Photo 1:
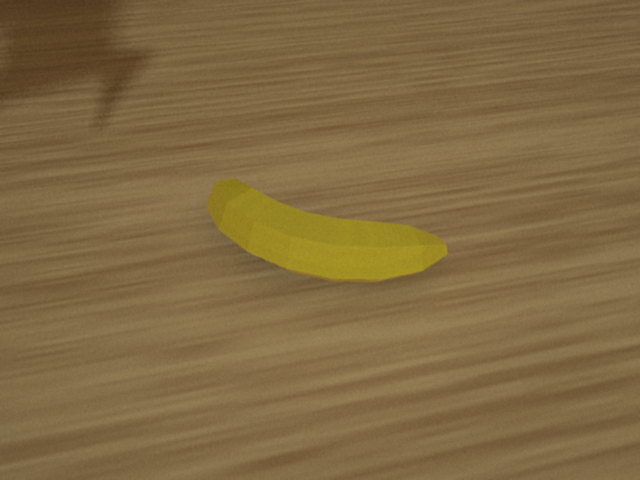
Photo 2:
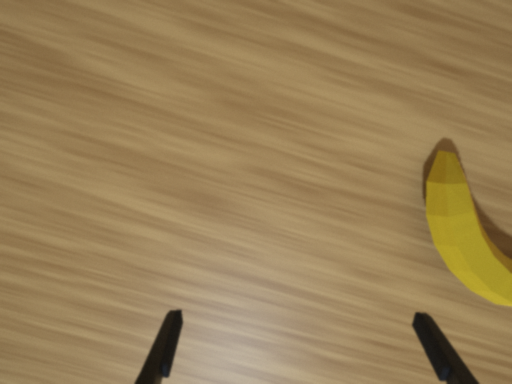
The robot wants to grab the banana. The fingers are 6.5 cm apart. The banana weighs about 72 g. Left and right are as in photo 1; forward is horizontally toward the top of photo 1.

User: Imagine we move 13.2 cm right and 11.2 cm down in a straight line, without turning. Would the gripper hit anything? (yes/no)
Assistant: no
